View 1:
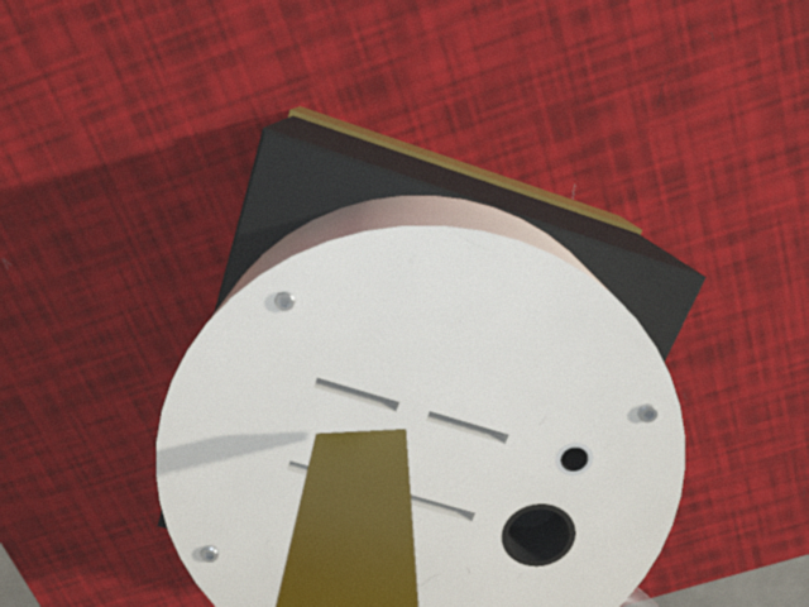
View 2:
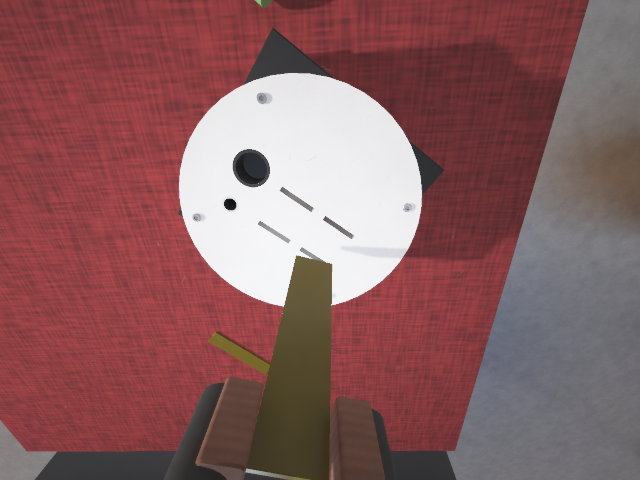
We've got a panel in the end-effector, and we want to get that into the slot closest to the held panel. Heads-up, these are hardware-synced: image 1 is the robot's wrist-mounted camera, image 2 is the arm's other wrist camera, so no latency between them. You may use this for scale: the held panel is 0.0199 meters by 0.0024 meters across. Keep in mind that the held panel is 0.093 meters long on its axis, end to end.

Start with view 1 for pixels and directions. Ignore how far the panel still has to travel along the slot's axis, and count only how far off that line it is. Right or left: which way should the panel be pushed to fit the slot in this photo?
It should be pushed to the left.
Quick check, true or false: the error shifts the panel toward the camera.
False
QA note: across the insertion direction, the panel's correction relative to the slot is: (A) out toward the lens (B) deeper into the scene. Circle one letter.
A
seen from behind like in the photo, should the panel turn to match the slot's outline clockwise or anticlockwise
clockwise
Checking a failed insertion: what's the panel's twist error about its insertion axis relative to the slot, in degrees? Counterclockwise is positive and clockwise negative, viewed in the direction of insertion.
21.0°
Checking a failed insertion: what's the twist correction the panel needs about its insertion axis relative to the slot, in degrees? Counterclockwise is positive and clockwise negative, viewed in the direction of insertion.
-21.0°
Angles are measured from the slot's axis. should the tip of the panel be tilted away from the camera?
no
